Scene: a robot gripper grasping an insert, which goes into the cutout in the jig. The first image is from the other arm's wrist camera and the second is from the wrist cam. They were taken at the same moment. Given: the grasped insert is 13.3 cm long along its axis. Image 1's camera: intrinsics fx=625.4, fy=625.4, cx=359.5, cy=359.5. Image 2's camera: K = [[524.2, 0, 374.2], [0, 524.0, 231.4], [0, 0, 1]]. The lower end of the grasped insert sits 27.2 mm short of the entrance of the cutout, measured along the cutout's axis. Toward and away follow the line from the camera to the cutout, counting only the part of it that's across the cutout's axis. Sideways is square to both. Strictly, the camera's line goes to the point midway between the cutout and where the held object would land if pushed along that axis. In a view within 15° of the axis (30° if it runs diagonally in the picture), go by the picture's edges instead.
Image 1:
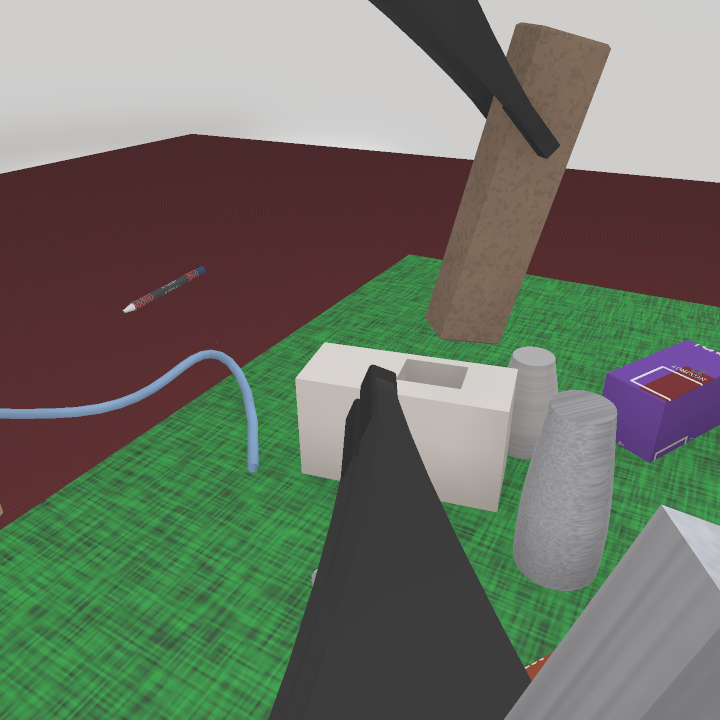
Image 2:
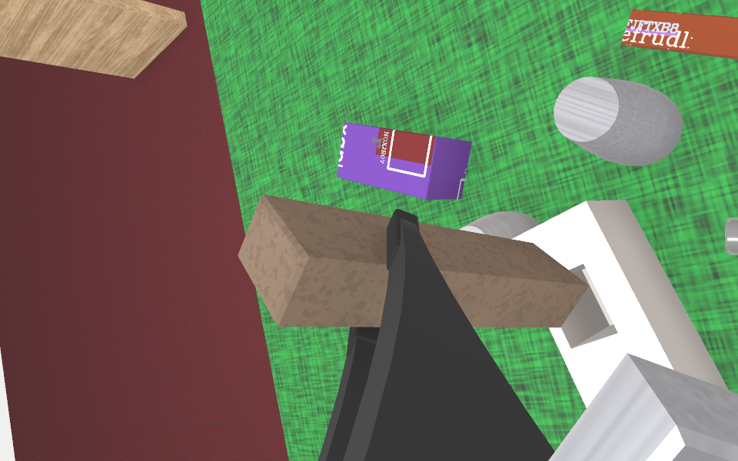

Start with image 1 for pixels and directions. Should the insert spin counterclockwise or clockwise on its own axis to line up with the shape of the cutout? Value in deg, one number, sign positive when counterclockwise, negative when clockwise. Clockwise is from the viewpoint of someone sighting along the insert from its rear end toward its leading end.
-32
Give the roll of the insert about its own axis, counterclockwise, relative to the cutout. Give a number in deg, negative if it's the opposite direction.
32
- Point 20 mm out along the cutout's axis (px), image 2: (560, 314)
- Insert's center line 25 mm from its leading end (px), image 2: (512, 280)
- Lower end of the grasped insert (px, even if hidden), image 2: (548, 284)
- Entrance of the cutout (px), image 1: (432, 373)
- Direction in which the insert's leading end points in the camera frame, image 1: [-0.23, 0.86, 0.46]
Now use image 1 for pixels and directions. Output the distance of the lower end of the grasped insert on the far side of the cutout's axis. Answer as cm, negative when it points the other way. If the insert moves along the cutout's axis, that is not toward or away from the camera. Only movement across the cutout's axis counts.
-0.61
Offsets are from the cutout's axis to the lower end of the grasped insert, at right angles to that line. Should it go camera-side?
No.
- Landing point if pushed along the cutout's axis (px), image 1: (457, 380)
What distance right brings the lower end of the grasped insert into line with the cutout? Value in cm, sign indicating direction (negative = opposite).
-1.26
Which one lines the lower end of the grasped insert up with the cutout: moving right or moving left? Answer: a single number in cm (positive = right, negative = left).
-1.26
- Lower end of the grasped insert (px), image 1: (460, 332)
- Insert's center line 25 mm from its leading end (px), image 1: (476, 285)
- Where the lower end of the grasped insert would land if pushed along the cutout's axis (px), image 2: (571, 276)
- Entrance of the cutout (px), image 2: (577, 306)
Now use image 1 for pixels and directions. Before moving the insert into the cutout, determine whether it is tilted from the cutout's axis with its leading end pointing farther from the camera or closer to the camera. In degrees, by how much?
2° closer
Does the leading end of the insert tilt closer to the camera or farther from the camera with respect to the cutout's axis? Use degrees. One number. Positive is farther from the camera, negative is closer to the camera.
-2
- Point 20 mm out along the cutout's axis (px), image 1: (434, 338)
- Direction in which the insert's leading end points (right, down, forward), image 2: [0.77, 0.12, 0.63]
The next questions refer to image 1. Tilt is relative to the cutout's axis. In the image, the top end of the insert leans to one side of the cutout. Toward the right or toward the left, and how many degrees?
Toward the right, 14°
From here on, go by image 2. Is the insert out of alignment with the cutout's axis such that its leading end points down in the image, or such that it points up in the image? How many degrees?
13° down
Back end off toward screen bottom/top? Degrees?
Toward screen top, 13°
